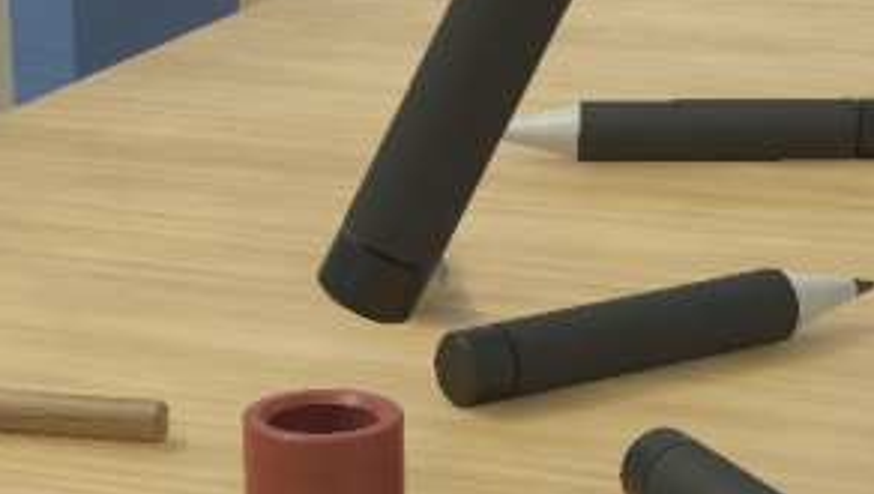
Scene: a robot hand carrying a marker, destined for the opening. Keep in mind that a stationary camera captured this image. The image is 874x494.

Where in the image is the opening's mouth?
(322, 412)
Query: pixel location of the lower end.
(360, 301)
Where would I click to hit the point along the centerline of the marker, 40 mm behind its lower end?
(480, 62)
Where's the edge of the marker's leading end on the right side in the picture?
(401, 319)
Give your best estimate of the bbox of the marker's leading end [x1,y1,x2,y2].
[319, 278, 401, 325]
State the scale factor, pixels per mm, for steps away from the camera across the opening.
2.1
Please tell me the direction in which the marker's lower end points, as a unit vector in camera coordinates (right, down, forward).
[-0.40, 0.83, 0.39]
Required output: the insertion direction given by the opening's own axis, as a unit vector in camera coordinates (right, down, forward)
[0.04, 0.93, 0.35]
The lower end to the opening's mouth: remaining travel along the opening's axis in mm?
19.1 mm
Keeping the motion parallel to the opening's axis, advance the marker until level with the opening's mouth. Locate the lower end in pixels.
(362, 423)
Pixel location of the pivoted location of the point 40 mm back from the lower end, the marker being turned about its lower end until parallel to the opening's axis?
(357, 35)
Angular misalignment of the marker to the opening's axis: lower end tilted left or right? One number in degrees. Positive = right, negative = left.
-26
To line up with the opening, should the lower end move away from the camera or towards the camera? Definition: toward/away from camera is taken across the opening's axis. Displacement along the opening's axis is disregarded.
Away
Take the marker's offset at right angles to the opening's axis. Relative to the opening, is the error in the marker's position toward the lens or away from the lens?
Toward the lens
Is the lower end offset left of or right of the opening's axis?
Right
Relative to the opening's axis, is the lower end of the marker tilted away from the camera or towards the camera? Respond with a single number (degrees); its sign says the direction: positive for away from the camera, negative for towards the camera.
3
